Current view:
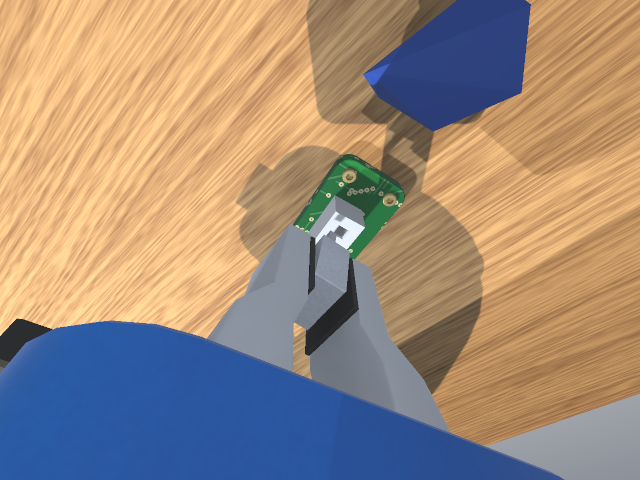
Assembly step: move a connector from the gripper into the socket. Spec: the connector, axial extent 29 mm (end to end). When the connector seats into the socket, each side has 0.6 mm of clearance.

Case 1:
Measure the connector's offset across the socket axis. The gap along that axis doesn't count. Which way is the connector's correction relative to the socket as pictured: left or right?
Right
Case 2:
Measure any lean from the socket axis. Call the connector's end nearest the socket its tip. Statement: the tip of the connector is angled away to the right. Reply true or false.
true
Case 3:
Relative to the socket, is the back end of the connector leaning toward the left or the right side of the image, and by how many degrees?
Toward the left side, 6.3 degrees
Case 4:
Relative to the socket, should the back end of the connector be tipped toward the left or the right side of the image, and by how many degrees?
Toward the right side, 6.3 degrees
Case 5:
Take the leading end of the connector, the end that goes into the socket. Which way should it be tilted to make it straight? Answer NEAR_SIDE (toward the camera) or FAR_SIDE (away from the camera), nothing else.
NEAR_SIDE
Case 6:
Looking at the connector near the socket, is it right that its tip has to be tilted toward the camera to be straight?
Yes
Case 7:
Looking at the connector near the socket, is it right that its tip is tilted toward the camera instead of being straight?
No
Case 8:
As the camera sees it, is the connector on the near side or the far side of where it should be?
the near side
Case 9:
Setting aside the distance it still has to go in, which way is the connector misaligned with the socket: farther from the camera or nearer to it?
Nearer
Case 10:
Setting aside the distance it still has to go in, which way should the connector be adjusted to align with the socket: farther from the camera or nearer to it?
Farther
